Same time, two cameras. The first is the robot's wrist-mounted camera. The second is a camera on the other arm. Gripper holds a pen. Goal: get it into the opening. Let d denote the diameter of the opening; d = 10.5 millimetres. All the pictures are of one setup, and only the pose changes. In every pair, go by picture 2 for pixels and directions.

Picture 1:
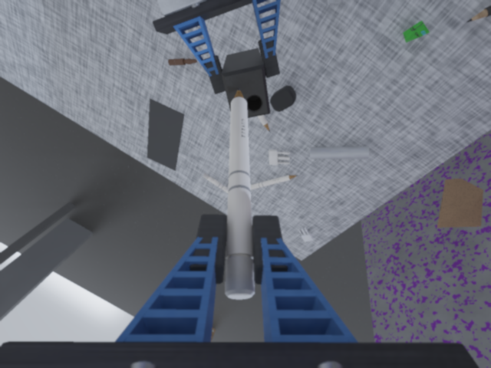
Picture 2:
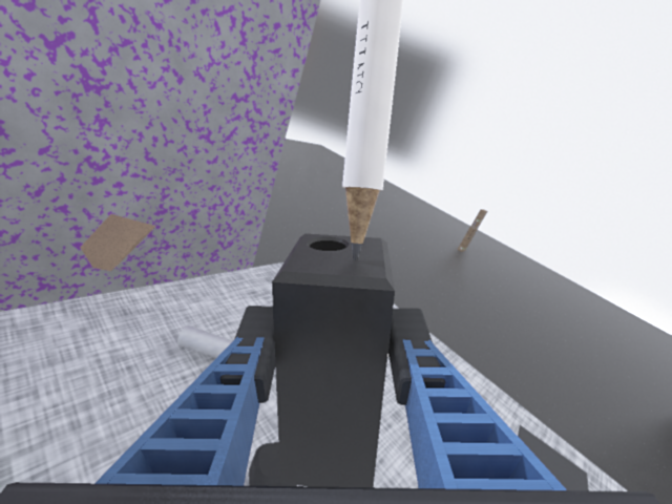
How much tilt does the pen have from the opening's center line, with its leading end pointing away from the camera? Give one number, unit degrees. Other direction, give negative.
-14

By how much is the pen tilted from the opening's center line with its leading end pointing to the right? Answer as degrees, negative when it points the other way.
-3

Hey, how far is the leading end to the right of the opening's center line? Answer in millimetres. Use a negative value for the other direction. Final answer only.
7

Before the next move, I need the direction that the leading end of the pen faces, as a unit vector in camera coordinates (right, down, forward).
[-0.09, 0.99, 0.13]

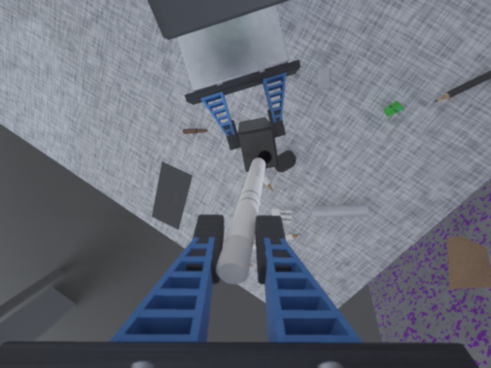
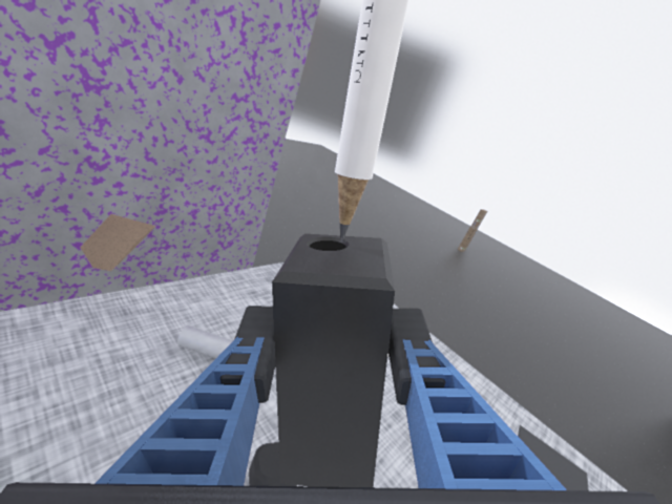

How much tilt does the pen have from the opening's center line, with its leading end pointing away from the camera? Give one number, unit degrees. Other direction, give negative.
2

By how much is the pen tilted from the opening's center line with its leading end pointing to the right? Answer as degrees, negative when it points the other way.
-7

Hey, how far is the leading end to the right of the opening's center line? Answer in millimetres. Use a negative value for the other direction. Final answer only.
4

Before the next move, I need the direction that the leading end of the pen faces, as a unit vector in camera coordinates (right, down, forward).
[-0.16, 0.91, 0.39]

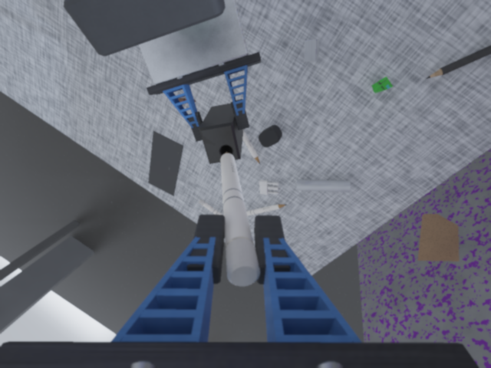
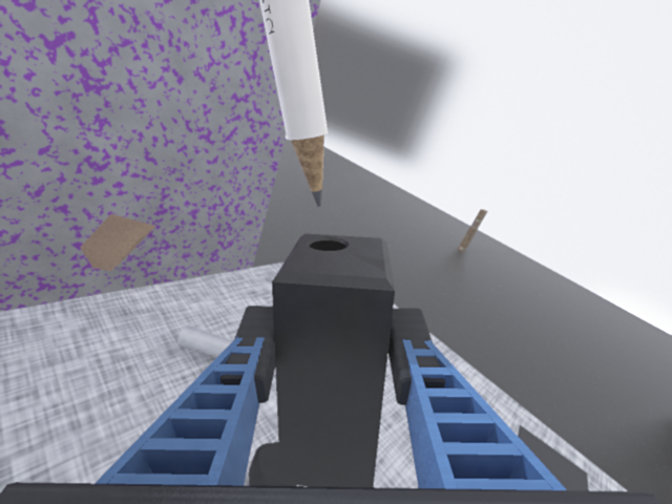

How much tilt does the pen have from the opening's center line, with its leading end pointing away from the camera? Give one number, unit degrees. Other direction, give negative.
5

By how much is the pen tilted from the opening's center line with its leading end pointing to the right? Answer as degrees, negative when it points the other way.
10

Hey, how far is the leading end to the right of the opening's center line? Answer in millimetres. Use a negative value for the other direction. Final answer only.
-3

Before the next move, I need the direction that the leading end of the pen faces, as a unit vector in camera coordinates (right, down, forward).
[0.14, 0.89, 0.44]
